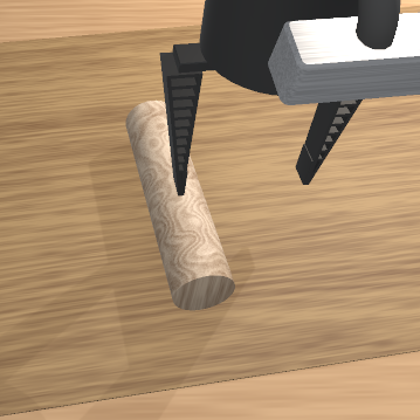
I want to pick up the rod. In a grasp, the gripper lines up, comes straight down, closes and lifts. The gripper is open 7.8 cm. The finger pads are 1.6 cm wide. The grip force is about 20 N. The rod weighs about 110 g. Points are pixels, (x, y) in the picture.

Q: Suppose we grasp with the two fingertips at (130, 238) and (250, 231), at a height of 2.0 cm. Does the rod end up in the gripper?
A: Yes.
